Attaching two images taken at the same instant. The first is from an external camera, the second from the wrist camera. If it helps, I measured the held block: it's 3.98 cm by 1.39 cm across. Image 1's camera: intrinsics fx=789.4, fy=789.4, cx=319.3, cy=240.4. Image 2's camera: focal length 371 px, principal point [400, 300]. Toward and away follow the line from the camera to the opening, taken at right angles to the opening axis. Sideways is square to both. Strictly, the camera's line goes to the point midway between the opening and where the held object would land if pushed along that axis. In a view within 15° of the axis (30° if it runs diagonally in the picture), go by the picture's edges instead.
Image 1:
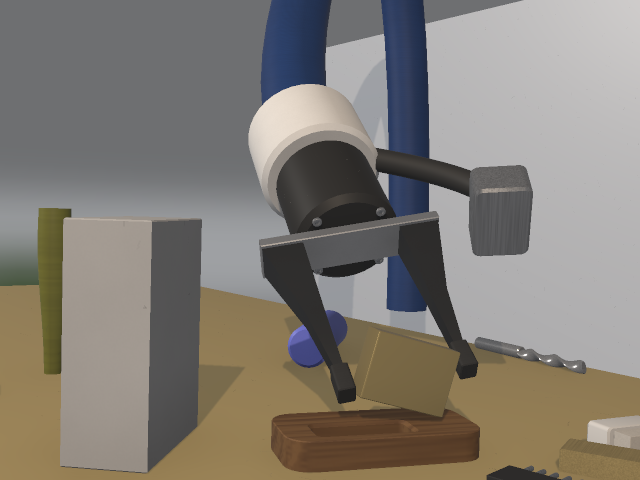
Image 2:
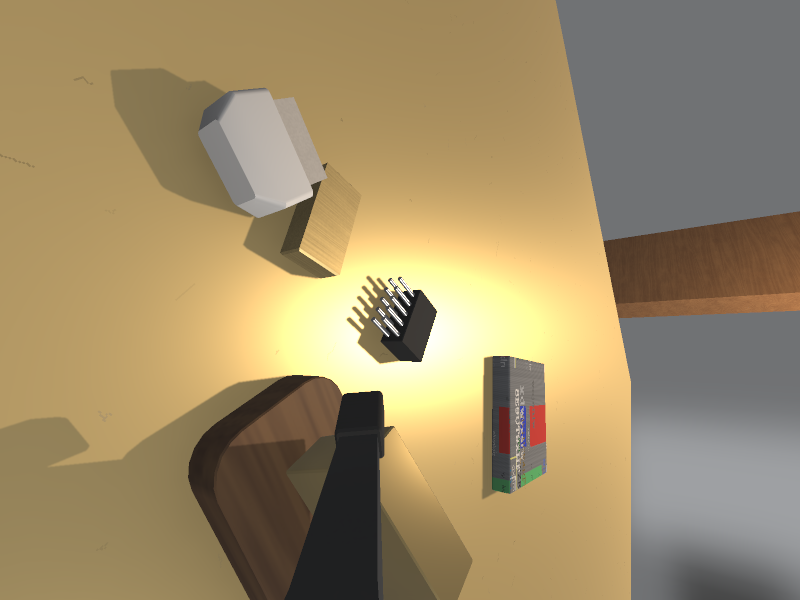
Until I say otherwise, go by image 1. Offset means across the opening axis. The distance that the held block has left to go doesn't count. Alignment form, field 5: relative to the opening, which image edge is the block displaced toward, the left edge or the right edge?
Right edge
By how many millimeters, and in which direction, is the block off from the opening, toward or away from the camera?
12 mm away from the camera
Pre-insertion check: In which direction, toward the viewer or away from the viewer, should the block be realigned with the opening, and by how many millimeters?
Toward the viewer, 12 mm
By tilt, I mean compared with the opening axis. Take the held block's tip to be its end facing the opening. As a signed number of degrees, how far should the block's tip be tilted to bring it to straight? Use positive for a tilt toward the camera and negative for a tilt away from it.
-5.6°
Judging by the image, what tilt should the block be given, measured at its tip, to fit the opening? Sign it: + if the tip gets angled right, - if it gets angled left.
14.4°
